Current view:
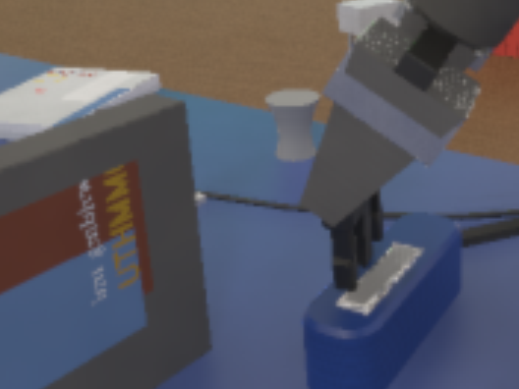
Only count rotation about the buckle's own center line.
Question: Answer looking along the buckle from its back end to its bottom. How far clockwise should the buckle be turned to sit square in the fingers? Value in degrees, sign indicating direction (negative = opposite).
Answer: 0
